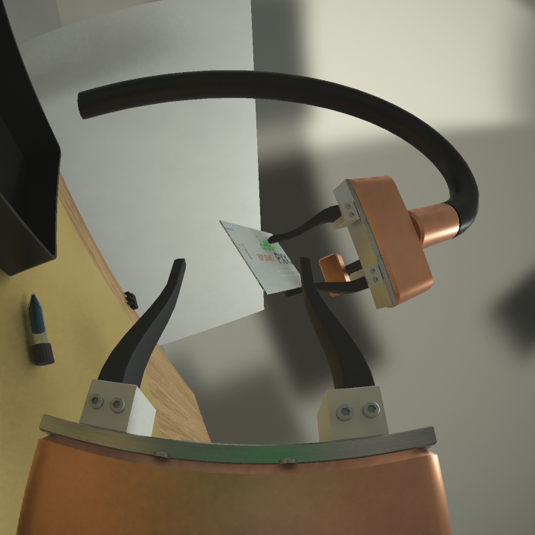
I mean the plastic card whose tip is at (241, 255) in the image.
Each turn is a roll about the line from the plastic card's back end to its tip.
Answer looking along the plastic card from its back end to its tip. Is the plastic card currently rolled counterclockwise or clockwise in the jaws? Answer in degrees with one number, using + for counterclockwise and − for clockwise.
-16
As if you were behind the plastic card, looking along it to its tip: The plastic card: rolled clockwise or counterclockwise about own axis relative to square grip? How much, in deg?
Clockwise, 16°
